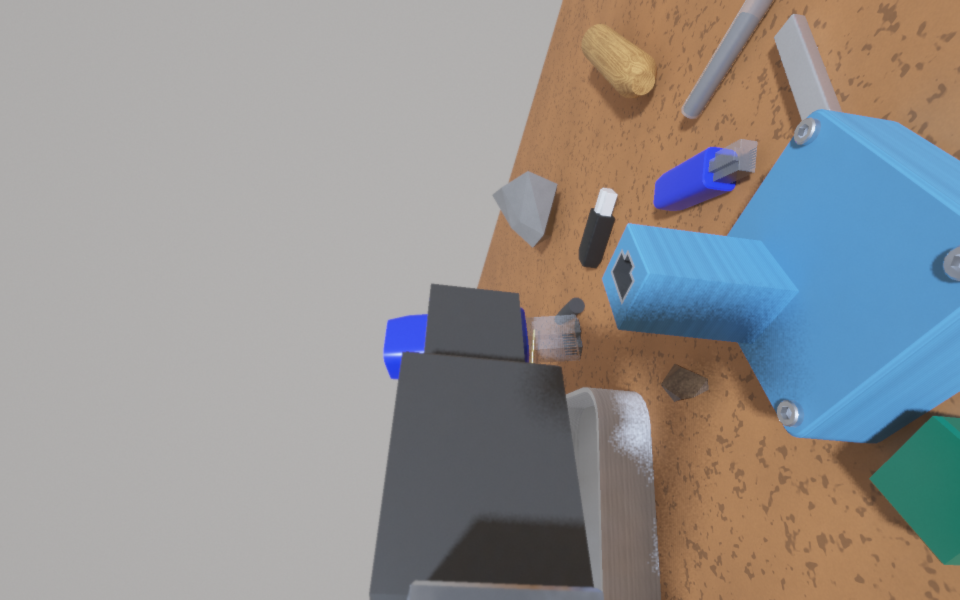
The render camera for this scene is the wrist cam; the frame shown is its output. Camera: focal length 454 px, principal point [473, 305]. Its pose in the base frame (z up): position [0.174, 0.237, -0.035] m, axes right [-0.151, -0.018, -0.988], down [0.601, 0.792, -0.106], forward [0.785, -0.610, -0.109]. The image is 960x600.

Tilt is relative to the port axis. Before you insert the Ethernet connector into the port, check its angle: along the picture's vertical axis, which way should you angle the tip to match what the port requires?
Down
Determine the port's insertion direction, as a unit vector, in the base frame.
[0.00, 0.00, -1.00]
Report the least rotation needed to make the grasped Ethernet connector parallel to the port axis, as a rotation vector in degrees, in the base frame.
[3, -13, 0]
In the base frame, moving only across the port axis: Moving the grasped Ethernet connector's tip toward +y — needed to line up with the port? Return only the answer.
No
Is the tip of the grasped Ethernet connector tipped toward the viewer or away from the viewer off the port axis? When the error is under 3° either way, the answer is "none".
Toward
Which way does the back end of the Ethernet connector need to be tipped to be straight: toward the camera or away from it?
The back end needs to be tipped toward the camera.
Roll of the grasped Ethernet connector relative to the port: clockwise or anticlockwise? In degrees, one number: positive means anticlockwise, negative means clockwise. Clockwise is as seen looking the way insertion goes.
-4
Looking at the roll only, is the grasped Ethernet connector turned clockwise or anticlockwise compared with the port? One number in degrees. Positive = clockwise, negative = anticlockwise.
4
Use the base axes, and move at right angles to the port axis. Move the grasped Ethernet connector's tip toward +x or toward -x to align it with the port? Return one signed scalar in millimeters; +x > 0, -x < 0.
-15
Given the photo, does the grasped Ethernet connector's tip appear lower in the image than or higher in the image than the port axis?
Lower
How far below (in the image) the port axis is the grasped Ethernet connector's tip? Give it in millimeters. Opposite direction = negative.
19
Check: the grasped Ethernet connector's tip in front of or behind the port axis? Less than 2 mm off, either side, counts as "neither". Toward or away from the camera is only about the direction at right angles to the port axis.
Behind
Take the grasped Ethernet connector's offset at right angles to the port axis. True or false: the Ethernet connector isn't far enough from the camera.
False
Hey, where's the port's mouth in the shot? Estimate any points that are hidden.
[622, 276]
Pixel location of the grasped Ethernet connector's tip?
[578, 337]
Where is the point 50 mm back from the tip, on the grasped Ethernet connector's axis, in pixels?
[407, 348]
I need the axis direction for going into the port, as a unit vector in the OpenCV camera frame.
[0.99, 0.11, 0.11]
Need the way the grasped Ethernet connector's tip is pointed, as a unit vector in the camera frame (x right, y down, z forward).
[1.00, -0.07, -0.05]
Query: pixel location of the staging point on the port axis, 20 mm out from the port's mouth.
[553, 268]
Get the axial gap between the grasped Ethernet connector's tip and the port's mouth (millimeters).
9 mm
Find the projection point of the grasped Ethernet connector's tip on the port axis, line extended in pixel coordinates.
[591, 272]
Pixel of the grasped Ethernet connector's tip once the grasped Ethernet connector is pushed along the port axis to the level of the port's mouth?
[608, 340]
